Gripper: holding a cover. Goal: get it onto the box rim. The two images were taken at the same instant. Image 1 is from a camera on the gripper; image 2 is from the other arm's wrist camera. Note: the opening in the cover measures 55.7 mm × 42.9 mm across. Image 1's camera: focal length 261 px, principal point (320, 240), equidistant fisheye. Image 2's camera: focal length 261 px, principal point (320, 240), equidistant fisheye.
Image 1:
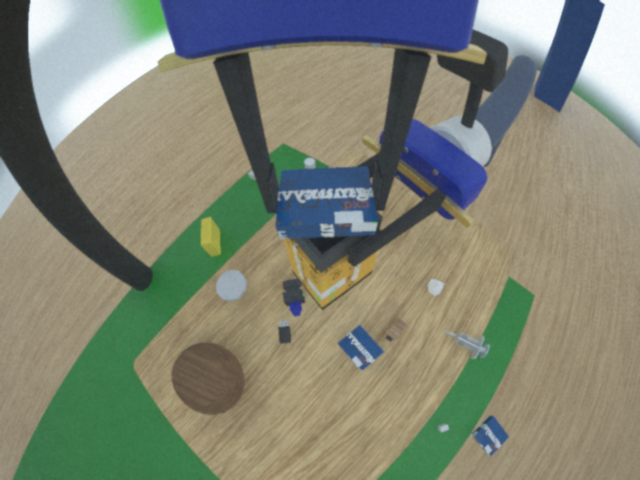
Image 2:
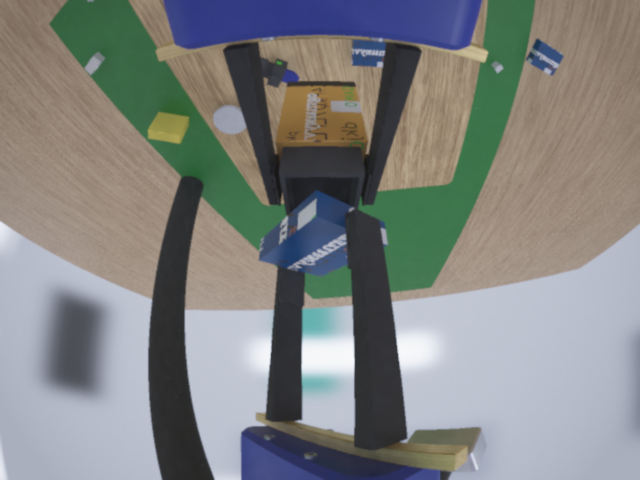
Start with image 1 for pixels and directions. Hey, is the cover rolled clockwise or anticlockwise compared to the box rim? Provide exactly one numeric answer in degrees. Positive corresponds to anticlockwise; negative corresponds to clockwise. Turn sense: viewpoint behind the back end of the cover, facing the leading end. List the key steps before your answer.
Across its leading end, its midline runs from (282, 209) to (370, 205)
Matched to the box rim, that would run from (289, 231) to (359, 186)
So it's rolled about 36° clockwise
So: -36
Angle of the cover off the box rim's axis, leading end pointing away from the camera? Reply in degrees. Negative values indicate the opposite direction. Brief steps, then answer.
If it were straight, the cover would be seen about 39° from end-on
It's seen about 38° from end-on
Its back end leans 39 - 38 = 1° nearer to the camera, so its leading end points further from the camera
So: +1
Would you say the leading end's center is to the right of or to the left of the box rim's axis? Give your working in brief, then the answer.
Leading end at (326, 207), box rim at (333, 216)
Gap along the axis ≈ 13.0 mm
Pushed straight on, it lands at (326, 219)
Its miss has a component of 7.4 px to the left
Scale that way ≈ 1.45 px/mm
Offset = 7.4 / 1.45 = 5.1 mm
So: Left
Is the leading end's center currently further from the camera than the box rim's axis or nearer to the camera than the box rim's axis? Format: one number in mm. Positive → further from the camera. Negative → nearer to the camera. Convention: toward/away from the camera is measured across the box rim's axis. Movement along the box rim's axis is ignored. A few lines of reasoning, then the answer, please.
Image 1: leading end at (326, 207), box rim at (333, 216)
Image 2: leading end at (319, 230), box rim at (321, 206)
Let g be the gap along the axis, d the offset away from image 1's camera, and s the offset to the right in image 1
s ≈ -5.1 mm
In image 1 it looks 5.9 mm out along the axis: 0.6 g + 0.8 d + 0.02 s = 5.9
In image 2 it looks 13.6 mm out along the axis: 0.8 g - 0.38 d - 0.47 s = 13.6
Solving: g = 13.0 mm, d = -2.2 mm
So: -2.2
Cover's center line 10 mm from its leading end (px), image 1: (325, 197)
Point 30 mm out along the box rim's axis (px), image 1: (334, 187)
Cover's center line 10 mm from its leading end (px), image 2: (319, 246)
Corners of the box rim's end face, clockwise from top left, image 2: (278, 173), (365, 173), (353, 231), (289, 231)
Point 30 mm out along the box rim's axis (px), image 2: (321, 253)
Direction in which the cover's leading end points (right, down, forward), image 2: [0.00, -0.88, 0.47]
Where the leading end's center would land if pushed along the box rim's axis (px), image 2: (319, 212)
